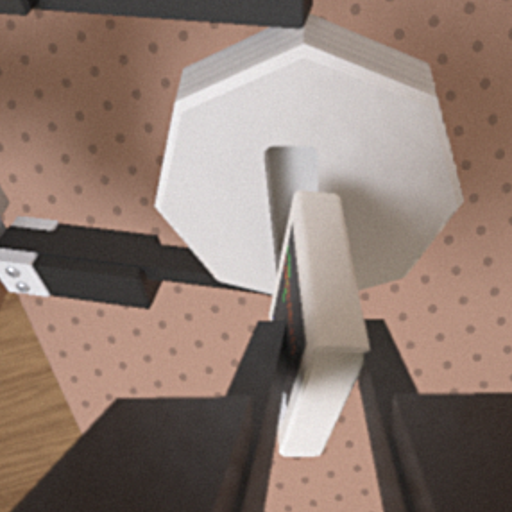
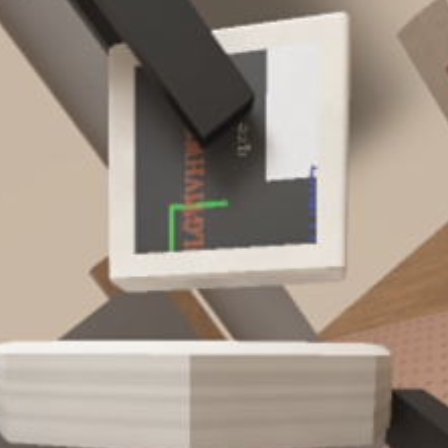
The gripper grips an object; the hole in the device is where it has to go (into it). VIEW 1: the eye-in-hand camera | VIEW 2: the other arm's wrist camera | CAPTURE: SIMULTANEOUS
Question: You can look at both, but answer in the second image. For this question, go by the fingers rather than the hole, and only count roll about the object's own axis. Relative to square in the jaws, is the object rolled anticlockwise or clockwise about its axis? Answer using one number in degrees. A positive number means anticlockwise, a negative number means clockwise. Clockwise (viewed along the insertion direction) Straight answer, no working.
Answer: -12
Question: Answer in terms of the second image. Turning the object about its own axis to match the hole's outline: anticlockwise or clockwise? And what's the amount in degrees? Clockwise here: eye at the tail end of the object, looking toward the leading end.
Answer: Anticlockwise, 12°
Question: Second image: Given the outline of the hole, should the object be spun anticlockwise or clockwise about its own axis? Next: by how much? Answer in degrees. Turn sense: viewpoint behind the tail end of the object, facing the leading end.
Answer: Anticlockwise, 12°
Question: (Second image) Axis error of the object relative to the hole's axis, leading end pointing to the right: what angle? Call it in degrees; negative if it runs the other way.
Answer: 0
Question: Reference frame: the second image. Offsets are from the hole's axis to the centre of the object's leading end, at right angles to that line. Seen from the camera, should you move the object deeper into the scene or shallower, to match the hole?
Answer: Shallower
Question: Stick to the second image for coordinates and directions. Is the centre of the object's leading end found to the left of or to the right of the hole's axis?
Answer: Right
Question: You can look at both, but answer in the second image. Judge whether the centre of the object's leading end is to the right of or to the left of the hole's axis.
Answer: Right
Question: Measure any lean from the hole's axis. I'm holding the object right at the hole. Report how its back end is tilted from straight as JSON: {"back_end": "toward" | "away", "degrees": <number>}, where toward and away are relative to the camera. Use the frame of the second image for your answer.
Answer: {"back_end": "away", "degrees": 6}
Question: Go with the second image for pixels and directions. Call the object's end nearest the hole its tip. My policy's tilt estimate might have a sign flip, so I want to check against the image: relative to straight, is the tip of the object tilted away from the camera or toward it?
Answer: The tip is tilted toward the camera.
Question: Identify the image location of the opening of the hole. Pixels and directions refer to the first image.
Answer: (294, 222)
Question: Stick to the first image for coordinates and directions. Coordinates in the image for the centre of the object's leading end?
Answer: (300, 260)
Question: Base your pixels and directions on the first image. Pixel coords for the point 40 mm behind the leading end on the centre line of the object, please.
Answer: (316, 390)
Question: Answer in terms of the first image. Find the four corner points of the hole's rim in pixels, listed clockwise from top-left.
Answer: (262, 146), (317, 145), (319, 282), (277, 282)
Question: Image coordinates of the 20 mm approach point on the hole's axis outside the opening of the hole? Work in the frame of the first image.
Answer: (293, 277)
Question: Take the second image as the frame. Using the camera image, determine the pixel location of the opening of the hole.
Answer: (215, 345)
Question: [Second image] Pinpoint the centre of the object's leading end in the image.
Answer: (226, 282)
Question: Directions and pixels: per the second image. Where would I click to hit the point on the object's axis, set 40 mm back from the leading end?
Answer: (227, 73)
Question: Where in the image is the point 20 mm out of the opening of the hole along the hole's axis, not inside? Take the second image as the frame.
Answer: (216, 239)
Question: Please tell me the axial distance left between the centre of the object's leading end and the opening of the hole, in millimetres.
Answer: 12.2 mm
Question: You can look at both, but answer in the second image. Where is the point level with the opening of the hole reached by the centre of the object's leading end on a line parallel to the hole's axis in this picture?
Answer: (225, 345)
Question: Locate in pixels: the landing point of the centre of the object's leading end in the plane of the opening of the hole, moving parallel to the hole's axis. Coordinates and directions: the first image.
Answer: (301, 228)
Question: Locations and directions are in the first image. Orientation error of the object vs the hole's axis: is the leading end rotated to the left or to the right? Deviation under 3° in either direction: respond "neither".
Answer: Left
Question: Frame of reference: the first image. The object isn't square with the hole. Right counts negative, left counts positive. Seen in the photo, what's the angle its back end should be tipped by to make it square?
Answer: 6°
